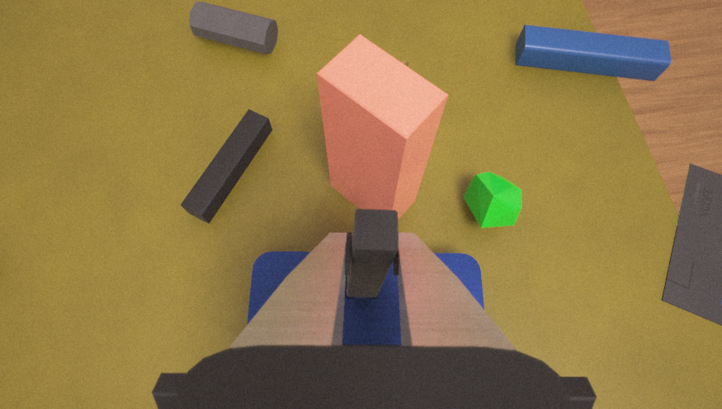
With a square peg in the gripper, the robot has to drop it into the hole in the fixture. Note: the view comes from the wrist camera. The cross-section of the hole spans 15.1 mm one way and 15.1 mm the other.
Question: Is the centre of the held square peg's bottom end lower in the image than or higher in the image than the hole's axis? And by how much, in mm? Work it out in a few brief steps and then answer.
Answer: Leading end at [362, 282], hole at [361, 283]
Gap along the axis ≈ 10.1 mm
Pushed straight in, it lands at [361, 286]
Its miss has a component of 3.6 px toward the bottom of the picture
Scale that way ≈ 2.13 px/mm
Offset = 3.6 / 2.13 = 1.7 mm
So: Lower, 1.7 mm

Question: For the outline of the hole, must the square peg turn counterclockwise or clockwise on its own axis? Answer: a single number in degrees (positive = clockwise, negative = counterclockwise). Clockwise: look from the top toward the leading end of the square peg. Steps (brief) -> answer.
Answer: Across its leading end, its midline runs from [346, 281] to [377, 282]
Matched to the hole, that would run from [346, 281] to [377, 282]
So it's rolled about 0°
So: 0

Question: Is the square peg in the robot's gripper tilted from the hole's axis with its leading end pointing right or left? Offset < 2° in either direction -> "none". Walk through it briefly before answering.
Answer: Leading end at [362, 282]
50 mm back along its center line: [372, 245]
If it were straight, that would be at [363, 250]
The difference has a component of 8.5 px right
At about 2.9 px/mm, that's 8.5 / 2.9 = 2.9 mm
Its top leans asin(2.9 / 50) = 3° that way, so its leading end points left
So: Left

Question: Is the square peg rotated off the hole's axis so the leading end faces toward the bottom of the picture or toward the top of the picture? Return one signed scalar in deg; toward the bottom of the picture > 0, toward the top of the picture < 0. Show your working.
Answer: Leading end at [362, 282]
50 mm back along its center line: [372, 245]
If it were straight, that would be at [363, 250]
The difference has a component of 5.7 px toward the top of the picture
At about 2.8 px/mm, that's 5.7 / 2.8 = 2.0 mm
Its top leans asin(2.0 / 50) = 2° that way, so its leading end points toward the bottom of the picture
So: 2
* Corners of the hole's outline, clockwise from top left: [345, 267], [377, 267], [377, 299], [344, 299]
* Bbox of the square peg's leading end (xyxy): [346, 266, 377, 297]
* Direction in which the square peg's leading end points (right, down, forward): [-0.07, 0.41, 0.91]
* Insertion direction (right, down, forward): [-0.01, 0.37, 0.93]
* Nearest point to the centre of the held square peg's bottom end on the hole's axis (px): [361, 278]
